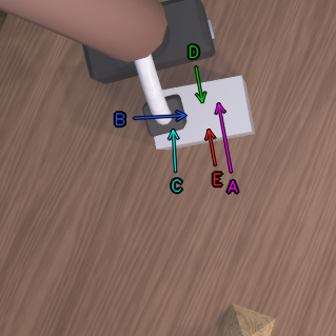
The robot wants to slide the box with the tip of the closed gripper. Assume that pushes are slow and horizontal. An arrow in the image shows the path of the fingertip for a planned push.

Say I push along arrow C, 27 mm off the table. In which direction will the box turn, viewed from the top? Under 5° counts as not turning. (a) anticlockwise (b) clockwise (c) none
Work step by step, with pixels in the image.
The push goes from [175, 171] to [173, 130].
In the image, it goes mostly up.
The center of mass is at [203, 114].
The push's line passes left of the center of mass.
Pushing up, left of the center of mass, turns it clockwise.
Answer: b
